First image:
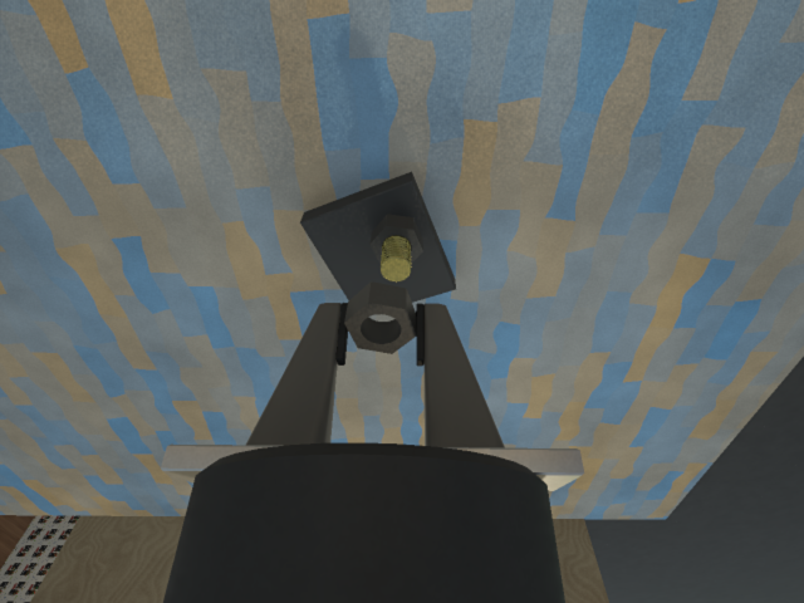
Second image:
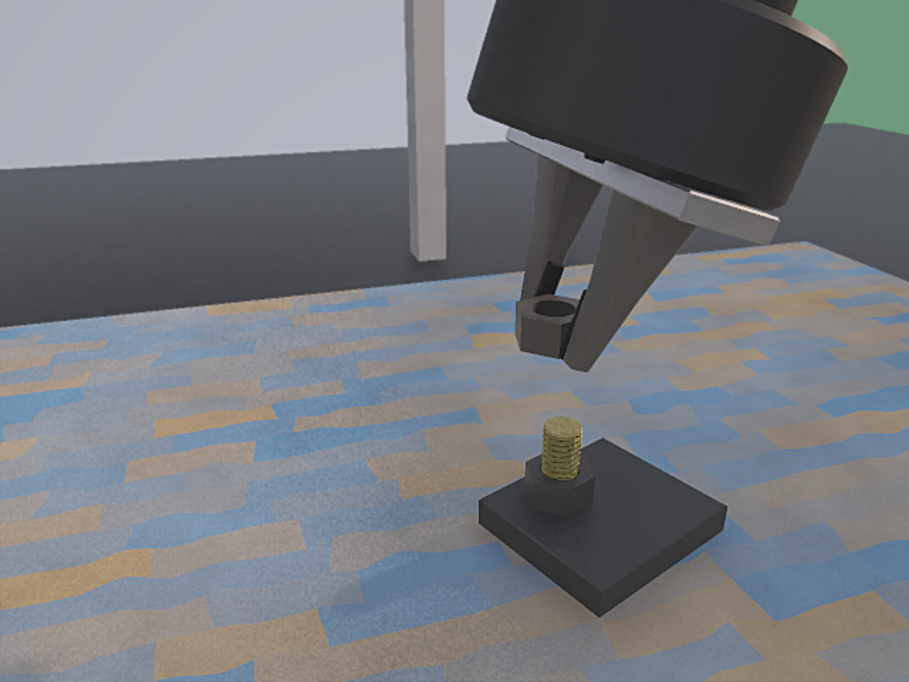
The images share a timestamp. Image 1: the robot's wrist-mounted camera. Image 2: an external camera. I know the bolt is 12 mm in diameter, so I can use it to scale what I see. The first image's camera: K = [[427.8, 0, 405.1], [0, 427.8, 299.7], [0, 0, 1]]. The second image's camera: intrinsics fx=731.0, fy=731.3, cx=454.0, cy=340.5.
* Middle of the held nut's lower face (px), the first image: (382,307)
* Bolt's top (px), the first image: (395,270)
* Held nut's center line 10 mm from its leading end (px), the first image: (380,329)
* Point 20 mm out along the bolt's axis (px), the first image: (393,303)
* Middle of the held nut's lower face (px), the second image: (551,342)
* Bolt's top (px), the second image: (562,425)
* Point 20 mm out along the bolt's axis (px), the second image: (567,366)
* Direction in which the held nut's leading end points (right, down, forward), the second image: [0.00, 0.91, 0.42]
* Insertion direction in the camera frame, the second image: [0.00, 0.91, 0.42]
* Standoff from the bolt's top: 30 mm
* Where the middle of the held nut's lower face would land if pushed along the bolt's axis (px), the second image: (546,434)
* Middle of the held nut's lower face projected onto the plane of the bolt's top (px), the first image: (386,255)
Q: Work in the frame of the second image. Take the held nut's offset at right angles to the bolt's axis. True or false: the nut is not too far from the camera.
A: True
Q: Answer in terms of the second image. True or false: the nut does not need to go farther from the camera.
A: False
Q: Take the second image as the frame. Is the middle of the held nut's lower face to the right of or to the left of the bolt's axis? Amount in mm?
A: Left, 5 mm
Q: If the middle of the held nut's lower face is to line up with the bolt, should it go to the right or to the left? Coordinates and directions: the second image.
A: Right
